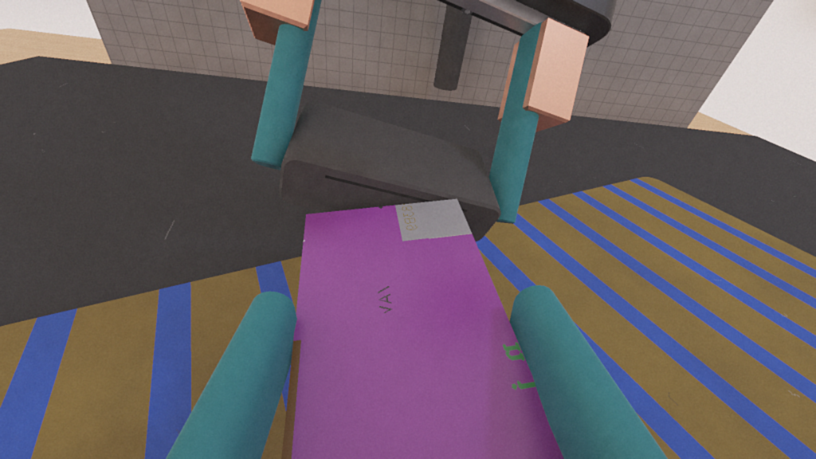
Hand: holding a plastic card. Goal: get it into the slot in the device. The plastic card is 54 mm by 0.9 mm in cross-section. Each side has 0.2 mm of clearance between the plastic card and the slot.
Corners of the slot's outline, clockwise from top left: x=328, y=175, x=465, y=209, x=463, y=211, x=327, y=178
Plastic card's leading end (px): x=383, y=207

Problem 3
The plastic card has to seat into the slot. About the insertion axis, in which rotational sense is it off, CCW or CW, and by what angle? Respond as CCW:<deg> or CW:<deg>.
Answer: CCW:20

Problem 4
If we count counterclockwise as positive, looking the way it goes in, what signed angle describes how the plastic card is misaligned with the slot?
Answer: 20°

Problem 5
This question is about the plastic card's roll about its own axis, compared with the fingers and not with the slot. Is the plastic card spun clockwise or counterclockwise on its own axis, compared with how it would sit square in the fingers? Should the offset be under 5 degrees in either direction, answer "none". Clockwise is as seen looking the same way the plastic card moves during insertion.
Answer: none

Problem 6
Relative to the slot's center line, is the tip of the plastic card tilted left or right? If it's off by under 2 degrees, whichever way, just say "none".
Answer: Left
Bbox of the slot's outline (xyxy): [327, 175, 465, 211]

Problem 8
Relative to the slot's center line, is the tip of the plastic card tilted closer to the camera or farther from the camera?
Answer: Farther

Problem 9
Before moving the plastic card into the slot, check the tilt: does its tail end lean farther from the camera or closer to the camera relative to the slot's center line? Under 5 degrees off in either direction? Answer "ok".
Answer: ok
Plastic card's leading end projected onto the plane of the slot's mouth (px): x=383, y=198

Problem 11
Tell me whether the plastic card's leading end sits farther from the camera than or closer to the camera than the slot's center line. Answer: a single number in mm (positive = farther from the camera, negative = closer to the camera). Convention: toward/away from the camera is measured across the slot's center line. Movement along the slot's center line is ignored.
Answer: 1.8

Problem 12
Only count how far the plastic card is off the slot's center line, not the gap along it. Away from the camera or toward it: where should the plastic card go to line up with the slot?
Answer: Toward it
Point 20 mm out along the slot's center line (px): x=402, y=236
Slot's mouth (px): x=400, y=194
